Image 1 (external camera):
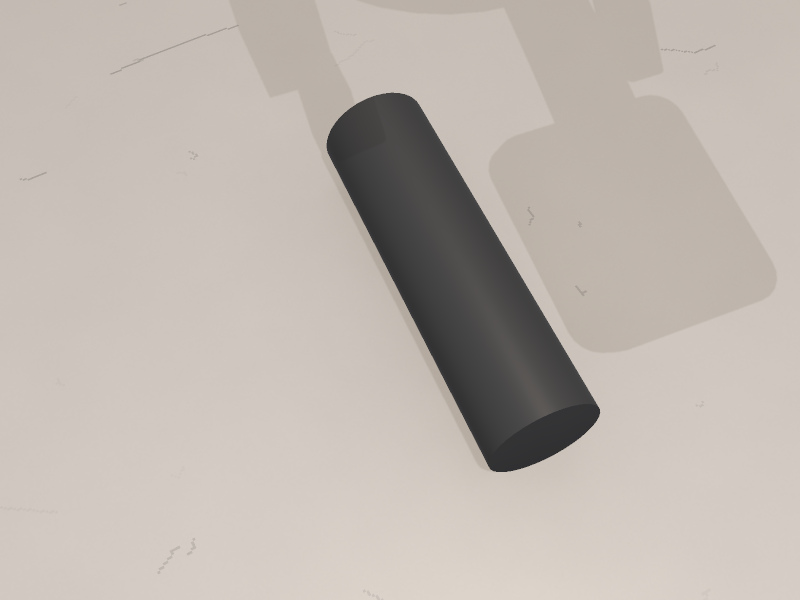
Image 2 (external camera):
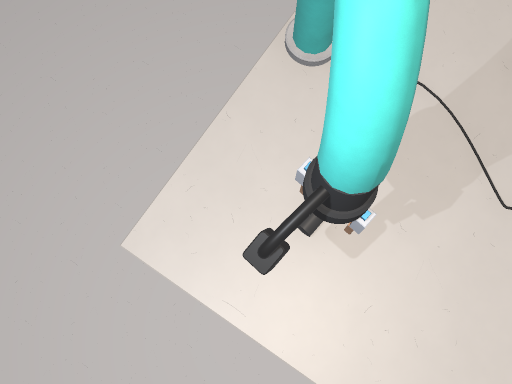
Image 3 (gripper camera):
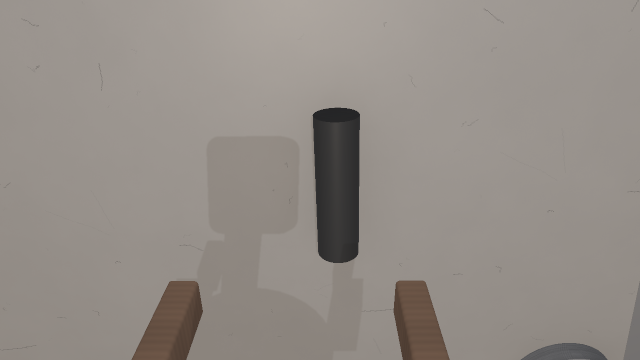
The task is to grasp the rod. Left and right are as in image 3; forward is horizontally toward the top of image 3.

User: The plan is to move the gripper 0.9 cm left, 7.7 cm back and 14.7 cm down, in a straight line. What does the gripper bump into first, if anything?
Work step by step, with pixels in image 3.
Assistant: Path of the gripper's tip: (297, 297) to (298, 240)
Height above the table: 16.6 cm to 1.8 cm
After 15.6 cm, a finger hits the rod at (346, 249).
Answer: The rod
